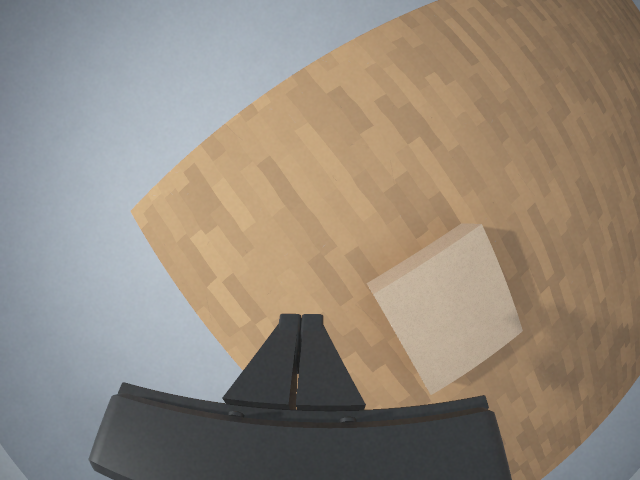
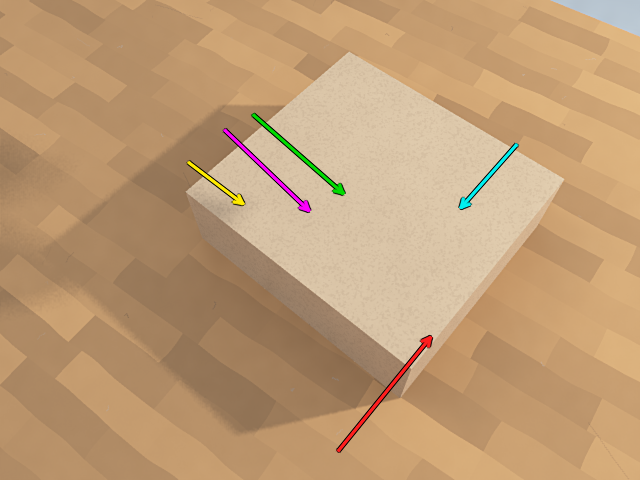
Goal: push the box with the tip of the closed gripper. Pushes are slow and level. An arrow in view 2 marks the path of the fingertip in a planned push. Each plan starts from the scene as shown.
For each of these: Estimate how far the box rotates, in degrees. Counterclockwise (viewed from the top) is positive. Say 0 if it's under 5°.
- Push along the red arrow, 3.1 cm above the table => 18
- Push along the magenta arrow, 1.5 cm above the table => 10
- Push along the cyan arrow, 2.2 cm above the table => -13
